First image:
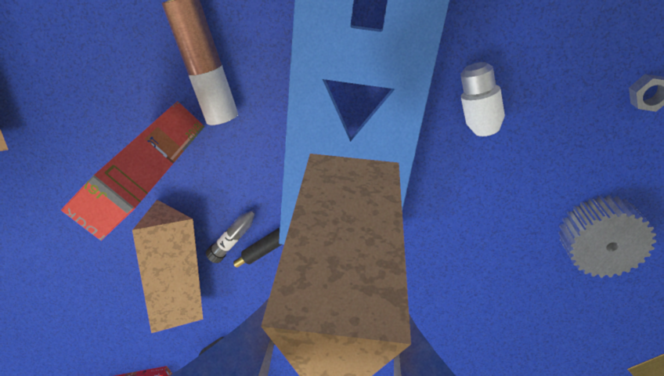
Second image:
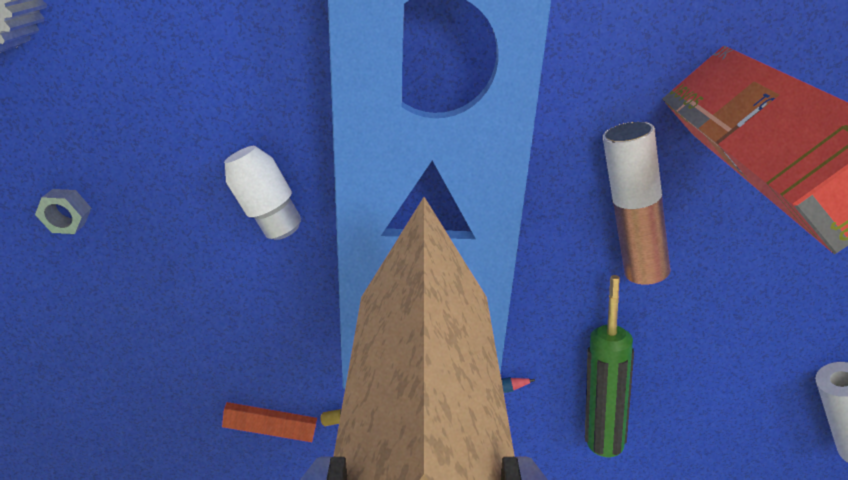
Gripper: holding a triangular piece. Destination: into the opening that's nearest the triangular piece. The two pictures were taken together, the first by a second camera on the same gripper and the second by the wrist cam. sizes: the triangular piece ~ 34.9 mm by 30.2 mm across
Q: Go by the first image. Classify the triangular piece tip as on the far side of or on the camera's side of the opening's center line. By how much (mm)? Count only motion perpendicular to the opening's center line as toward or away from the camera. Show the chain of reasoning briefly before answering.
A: The first image: leading end at x=351, y=179, opening at x=355, y=104
The second image: leading end at x=423, y=265, opening at x=429, y=213
Let g be the gap along the axis, d the offset away from the first image's camera, and s the offset to the right in the first image
s ≈ 2.1 mm
In the first image it looks 29.9 mm out along the axis: 0.34 g + 0.94 d - 0.01 s = 29.9
In the second image it looks 14.1 mm out along the axis: 0.45 g - 0.89 d - 0.03 s = 14.1
Solving: g = 55.0 mm, d = 11.9 mm
Answer: far side, 11.9 mm
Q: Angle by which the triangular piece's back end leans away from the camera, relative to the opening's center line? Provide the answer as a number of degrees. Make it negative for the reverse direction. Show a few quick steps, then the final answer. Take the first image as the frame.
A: If it were straight, the triangular piece would be seen about 29° from end-on
It's seen about 31° from end-on
Its back end leans 31 - 29 = 2° away from the camera, so its leading end points towards the camera
Answer: 2
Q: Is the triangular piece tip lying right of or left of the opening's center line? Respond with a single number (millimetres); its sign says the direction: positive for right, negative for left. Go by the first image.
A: 2.1
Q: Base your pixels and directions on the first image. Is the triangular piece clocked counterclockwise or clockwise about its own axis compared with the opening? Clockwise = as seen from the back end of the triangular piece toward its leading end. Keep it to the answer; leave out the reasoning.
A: counterclockwise
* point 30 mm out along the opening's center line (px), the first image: x=352, y=127
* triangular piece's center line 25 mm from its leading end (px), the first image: x=348, y=216
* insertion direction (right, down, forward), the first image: [0.09, -0.50, 0.86]
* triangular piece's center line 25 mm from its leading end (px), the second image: x=423, y=319
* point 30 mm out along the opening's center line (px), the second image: x=430, y=255
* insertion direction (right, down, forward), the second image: [0.00, -0.49, 0.87]
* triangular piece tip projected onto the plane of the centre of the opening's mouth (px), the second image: x=424, y=182
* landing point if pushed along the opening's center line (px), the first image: x=357, y=127
